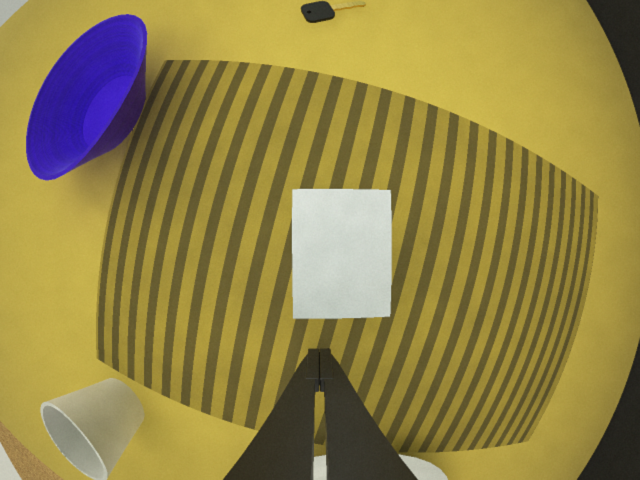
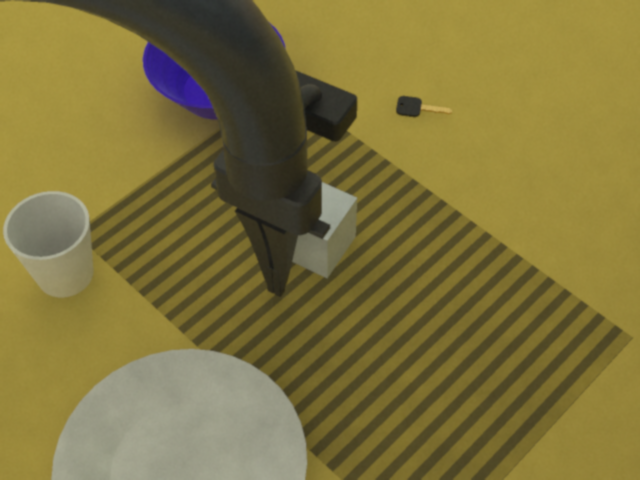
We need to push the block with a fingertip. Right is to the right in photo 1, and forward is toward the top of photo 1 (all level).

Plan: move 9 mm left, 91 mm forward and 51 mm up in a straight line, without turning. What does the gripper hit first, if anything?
The block
